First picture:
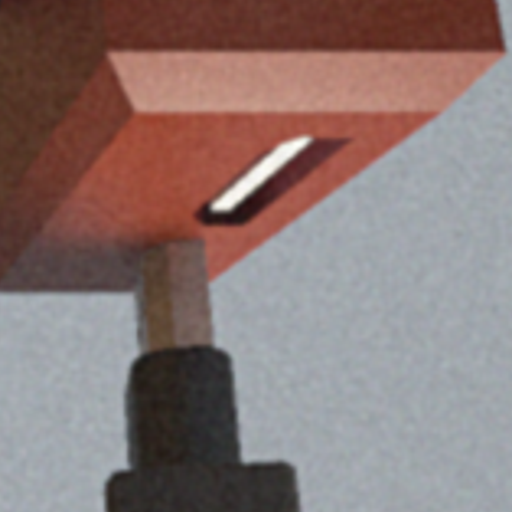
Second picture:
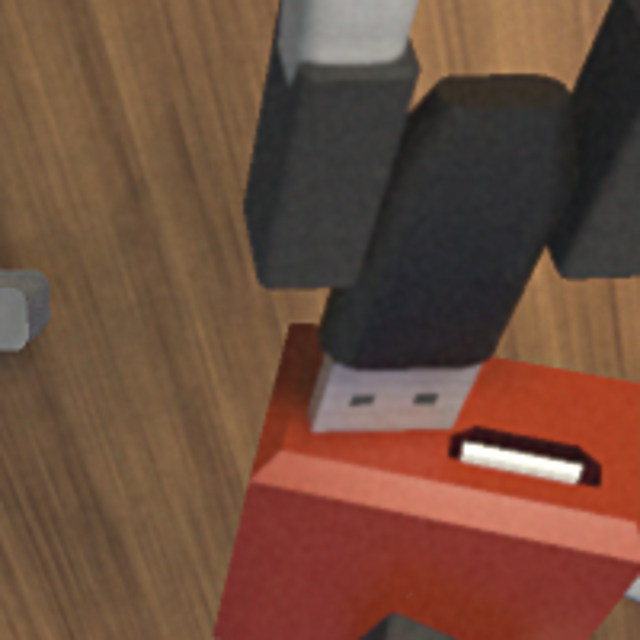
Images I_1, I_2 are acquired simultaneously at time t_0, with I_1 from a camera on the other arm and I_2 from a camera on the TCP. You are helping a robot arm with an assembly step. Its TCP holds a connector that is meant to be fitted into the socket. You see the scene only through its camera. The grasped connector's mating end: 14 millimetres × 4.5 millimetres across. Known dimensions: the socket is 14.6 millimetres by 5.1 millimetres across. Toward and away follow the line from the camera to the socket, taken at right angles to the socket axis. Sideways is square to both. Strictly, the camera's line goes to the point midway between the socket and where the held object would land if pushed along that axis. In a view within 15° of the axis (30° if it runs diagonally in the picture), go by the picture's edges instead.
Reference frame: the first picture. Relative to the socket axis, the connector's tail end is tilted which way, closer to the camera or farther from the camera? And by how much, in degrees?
Closer, 1.9°

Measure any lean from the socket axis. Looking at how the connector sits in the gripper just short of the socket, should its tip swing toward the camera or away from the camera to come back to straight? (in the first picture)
Its tip should swing 1.9° toward the camera.

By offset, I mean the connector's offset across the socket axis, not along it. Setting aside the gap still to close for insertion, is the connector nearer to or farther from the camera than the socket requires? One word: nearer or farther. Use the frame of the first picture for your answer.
farther

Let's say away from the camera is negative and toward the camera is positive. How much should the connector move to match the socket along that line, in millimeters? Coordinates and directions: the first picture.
+13.1 mm

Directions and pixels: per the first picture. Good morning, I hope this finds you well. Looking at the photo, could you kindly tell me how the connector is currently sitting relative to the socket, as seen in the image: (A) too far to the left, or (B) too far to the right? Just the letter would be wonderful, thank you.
A

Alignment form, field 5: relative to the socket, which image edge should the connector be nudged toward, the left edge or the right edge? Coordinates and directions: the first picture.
Right edge

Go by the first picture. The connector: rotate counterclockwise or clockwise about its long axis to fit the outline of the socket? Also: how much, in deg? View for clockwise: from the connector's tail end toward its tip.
Clockwise, 18.7°
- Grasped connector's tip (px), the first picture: (165, 271)
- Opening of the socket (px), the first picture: (259, 185)
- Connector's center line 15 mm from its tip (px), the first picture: (179, 445)
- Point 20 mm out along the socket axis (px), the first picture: (292, 463)
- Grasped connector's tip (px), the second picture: (376, 415)
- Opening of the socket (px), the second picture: (524, 454)
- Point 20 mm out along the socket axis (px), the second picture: (617, 286)
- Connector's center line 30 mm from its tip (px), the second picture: (489, 124)
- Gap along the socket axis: 0.9 mm
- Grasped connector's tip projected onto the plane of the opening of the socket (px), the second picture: (374, 422)
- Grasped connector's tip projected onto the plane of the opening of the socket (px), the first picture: (164, 261)

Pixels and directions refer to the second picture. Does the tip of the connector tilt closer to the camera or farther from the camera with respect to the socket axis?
Closer

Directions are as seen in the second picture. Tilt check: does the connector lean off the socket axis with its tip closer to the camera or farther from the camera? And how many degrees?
Closer, 1.9°
